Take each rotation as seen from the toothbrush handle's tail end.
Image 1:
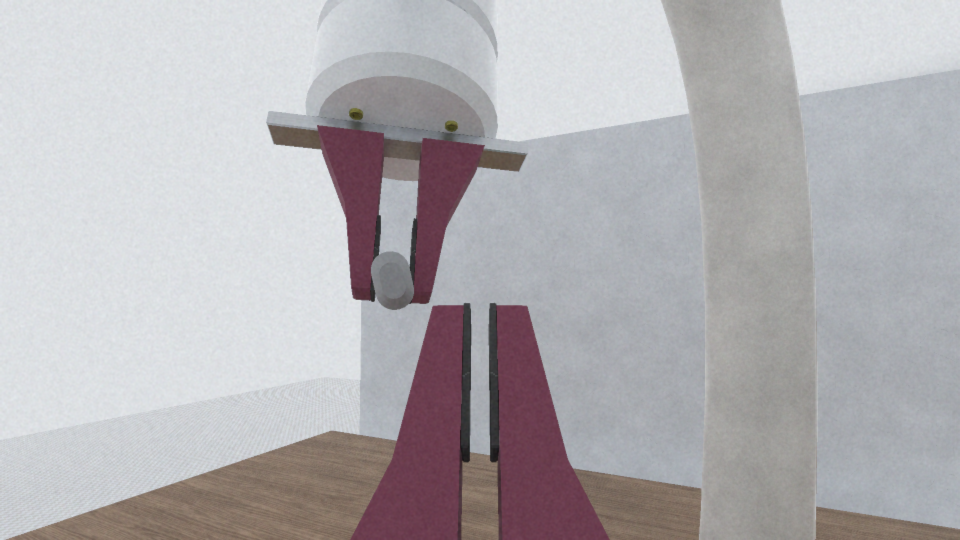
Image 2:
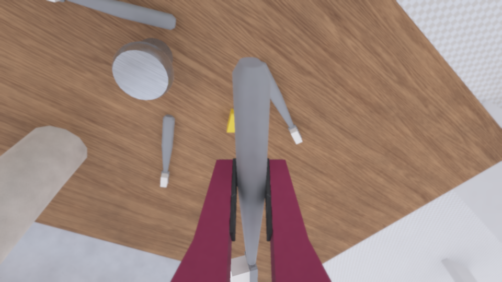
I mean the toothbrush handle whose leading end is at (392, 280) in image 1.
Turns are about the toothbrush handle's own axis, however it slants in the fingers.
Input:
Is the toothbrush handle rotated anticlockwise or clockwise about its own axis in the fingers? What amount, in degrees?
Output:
16° clockwise
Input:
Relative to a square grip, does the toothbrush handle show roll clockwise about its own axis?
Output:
yes
